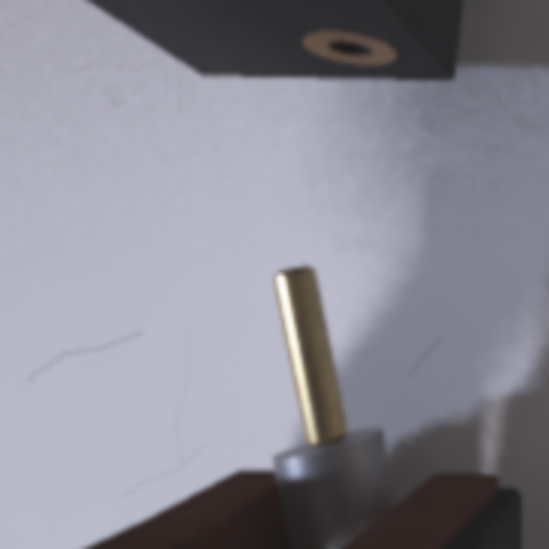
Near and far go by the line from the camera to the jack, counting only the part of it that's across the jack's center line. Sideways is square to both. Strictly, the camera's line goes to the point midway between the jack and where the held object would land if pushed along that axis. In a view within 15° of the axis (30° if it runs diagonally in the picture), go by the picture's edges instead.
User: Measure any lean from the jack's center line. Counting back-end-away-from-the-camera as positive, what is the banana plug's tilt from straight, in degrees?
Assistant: 8 degrees
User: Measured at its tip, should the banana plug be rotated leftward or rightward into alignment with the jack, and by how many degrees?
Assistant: Rightward, 18°
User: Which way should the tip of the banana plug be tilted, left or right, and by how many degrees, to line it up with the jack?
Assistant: Right, 18 degrees
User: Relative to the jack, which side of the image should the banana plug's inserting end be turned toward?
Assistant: Right
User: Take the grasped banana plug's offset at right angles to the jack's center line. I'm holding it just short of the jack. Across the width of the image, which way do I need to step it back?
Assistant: To the right.
